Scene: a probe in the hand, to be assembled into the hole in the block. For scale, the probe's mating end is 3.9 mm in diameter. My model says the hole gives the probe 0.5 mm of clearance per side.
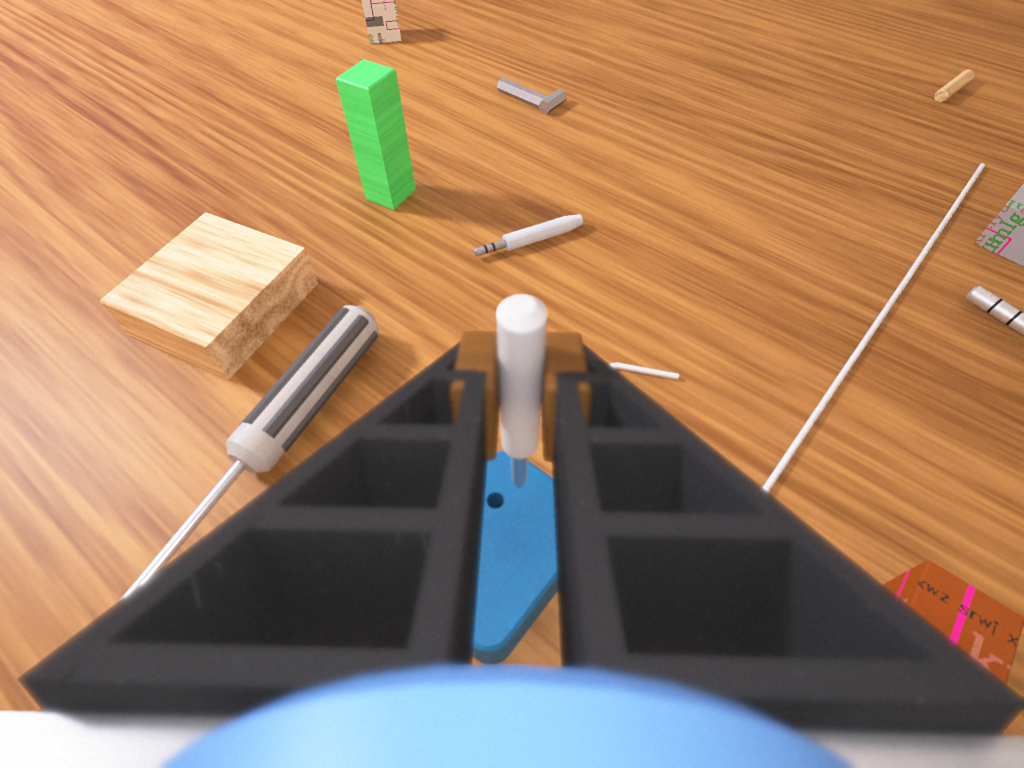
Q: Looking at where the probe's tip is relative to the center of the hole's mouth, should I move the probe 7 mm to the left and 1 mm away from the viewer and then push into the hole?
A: Yes. It's already straight, so go ahead.
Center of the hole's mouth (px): (495, 500)
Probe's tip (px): (519, 488)
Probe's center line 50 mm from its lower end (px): (520, 377)
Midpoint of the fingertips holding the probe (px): (521, 366)
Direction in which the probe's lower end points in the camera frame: [0.00, 0.57, 0.82]
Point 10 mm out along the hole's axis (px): (494, 484)
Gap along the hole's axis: 9 mm
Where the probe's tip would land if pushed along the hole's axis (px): (519, 501)
